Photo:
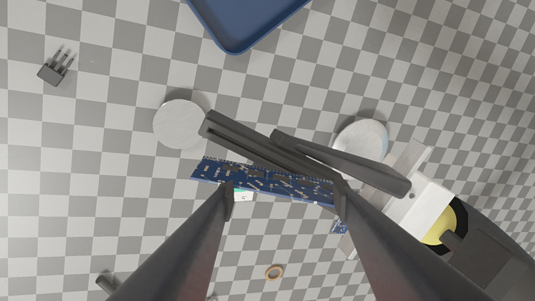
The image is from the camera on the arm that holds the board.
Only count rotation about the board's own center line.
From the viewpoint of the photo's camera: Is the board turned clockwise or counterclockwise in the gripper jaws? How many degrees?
clockwise, 12°

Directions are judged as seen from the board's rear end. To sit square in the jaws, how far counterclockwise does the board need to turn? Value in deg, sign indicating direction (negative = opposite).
12

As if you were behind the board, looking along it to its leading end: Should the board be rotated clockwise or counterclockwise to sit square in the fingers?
counterclockwise

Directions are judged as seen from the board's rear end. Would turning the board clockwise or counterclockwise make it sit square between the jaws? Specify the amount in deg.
counterclockwise, 12°
